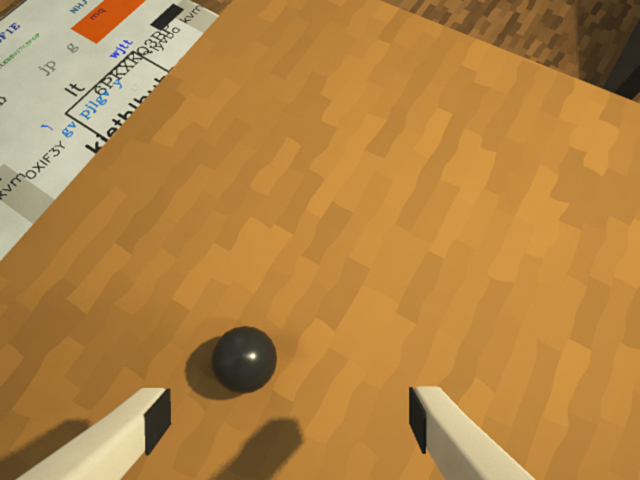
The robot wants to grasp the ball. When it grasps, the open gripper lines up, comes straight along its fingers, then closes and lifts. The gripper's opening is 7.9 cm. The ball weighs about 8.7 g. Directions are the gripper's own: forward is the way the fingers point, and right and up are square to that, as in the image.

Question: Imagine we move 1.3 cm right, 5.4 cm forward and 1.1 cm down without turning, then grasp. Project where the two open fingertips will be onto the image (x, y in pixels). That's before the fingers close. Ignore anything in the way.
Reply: (241, 376) and (413, 376)

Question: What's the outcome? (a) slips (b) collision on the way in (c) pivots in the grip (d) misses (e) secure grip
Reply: b
